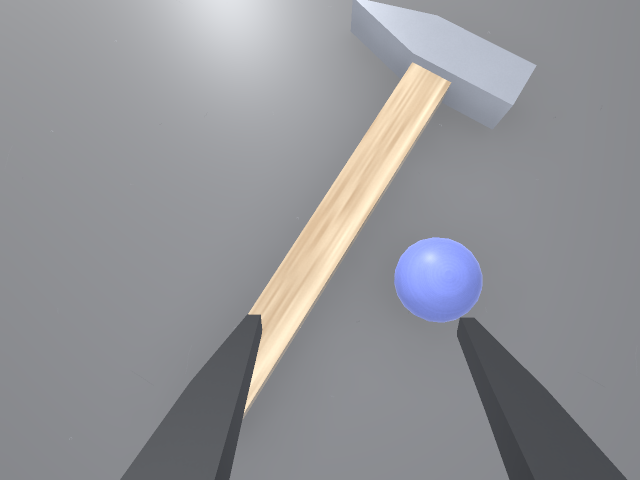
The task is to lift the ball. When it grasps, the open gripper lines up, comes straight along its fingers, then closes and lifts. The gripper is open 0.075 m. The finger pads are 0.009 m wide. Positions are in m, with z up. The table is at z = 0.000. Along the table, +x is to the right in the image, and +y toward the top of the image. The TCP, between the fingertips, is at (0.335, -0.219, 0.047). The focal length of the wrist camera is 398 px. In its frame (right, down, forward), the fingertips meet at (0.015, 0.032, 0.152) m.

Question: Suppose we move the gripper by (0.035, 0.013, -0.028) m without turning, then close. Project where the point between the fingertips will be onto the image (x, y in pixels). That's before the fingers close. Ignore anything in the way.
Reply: (430, 293)

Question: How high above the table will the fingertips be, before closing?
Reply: 0.018 m

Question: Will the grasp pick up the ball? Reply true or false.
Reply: true

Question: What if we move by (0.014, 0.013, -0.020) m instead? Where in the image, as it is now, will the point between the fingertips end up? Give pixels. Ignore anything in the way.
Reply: (386, 291)

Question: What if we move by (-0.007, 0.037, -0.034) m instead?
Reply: (339, 244)

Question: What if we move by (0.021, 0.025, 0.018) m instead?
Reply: (420, 251)
